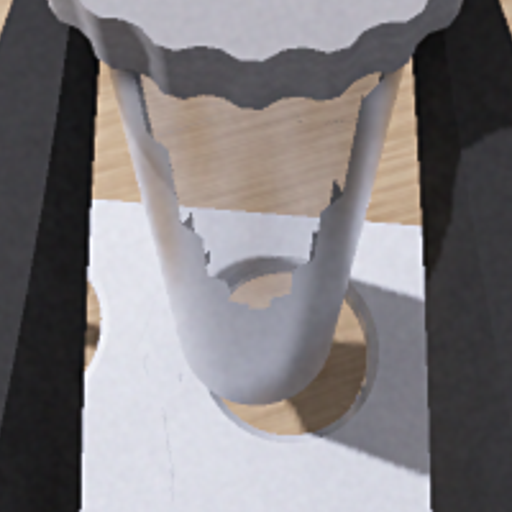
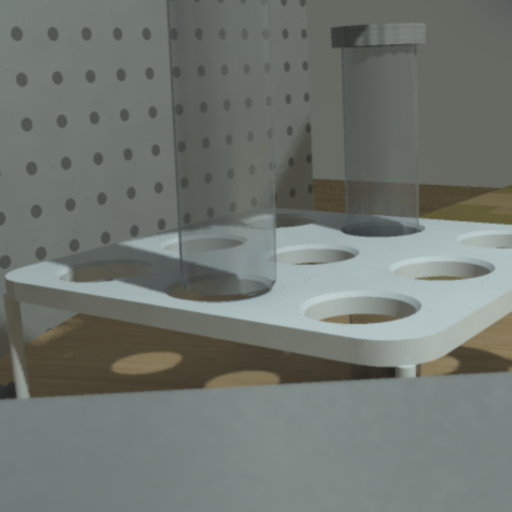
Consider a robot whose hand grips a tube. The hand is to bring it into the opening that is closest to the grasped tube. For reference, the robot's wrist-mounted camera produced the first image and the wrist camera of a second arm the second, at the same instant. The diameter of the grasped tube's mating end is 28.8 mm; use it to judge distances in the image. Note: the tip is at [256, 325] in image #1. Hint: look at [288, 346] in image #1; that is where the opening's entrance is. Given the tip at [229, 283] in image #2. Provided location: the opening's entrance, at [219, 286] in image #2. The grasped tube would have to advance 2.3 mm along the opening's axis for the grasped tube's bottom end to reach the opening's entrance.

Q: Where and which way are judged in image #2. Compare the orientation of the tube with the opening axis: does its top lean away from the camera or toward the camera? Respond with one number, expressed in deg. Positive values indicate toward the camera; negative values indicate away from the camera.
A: 3
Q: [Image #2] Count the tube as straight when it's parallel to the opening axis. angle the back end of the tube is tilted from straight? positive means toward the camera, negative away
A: +3°
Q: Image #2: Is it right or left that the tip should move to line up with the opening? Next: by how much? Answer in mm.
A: Left, 3.0 mm
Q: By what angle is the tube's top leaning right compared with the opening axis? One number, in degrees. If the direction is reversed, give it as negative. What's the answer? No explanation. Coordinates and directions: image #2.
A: 1
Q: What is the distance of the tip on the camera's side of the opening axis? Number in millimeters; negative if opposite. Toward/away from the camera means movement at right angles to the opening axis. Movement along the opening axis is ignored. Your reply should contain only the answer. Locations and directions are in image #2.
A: 6.3
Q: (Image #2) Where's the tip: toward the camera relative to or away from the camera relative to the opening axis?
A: Toward
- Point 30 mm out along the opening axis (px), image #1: [302, 308]
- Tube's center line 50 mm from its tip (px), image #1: [256, 240]
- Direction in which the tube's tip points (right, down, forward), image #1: [0.00, 0.51, 0.86]
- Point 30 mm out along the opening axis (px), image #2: [213, 190]
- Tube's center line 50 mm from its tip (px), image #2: [223, 116]
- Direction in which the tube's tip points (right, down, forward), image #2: [0.01, 0.96, 0.27]
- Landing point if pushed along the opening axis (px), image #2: [229, 290]
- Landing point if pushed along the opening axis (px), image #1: [255, 327]
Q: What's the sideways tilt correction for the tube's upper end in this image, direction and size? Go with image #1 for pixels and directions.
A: Right, 3°
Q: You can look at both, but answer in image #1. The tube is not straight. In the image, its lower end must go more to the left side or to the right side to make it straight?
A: left
